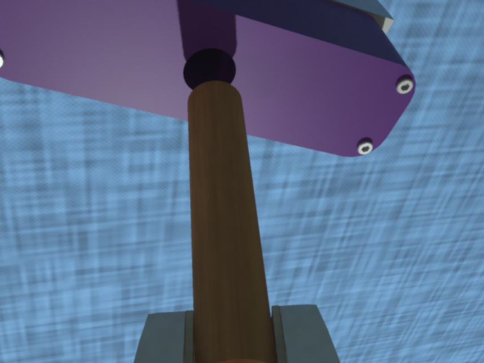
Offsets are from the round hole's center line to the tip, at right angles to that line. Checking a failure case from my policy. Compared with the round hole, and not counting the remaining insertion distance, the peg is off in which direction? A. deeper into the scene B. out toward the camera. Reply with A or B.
A
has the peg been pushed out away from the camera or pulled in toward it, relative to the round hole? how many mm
pushed out away from the camera, 2.3 mm
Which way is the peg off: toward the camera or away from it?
Away from the camera, 2.3 mm.
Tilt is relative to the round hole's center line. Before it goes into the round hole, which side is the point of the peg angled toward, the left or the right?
It's angled toward the right.
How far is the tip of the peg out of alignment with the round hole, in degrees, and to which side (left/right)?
5.3 degrees, right
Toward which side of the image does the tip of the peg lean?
Right
